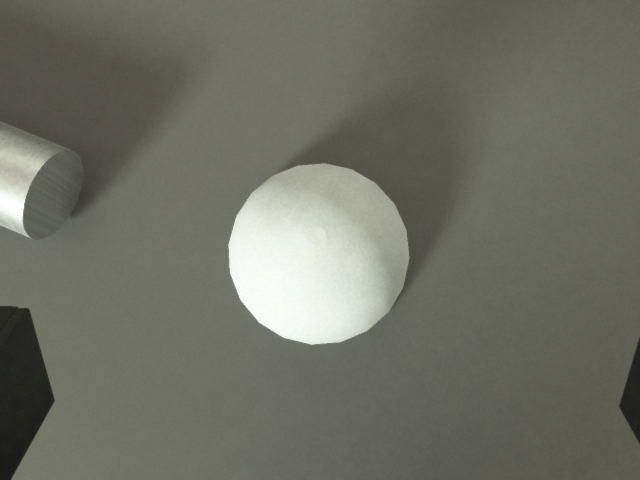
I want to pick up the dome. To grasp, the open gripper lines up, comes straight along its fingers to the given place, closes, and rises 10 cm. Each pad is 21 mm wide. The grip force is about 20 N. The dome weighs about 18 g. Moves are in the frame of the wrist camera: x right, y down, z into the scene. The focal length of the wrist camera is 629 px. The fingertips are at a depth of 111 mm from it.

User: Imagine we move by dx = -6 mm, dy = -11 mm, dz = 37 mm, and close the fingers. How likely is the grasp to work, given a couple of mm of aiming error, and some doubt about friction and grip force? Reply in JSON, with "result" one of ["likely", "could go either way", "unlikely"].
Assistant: {"result": "unlikely"}

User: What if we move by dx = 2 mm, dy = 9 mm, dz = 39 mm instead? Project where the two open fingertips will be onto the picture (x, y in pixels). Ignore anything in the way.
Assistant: (121, 364) and (557, 368)

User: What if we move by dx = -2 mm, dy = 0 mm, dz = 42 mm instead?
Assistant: (109, 323) and (534, 327)

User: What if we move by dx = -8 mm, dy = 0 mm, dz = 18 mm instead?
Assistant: (43, 339) and (546, 343)

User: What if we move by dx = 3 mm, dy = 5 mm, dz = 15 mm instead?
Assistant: (90, 365) and (608, 370)
